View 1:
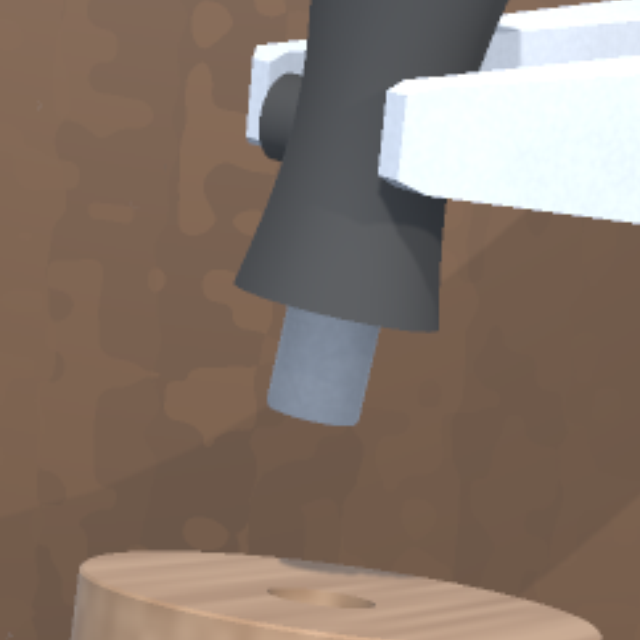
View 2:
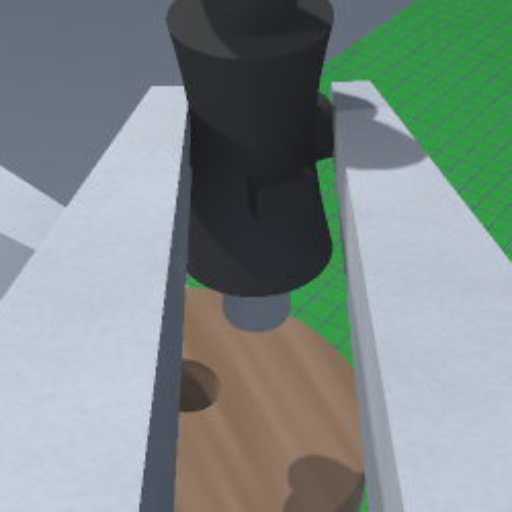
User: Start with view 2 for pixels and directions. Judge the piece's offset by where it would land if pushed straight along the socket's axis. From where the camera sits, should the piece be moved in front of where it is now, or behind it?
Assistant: behind
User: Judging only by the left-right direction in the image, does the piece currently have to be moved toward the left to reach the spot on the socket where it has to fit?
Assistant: Yes
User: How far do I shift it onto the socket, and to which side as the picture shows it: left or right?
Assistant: 8 mm to the left
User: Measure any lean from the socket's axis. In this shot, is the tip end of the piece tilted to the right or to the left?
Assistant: It's tilted to the right.
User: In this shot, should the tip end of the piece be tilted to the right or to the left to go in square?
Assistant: It should be tilted to the left.
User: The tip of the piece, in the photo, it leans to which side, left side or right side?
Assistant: right
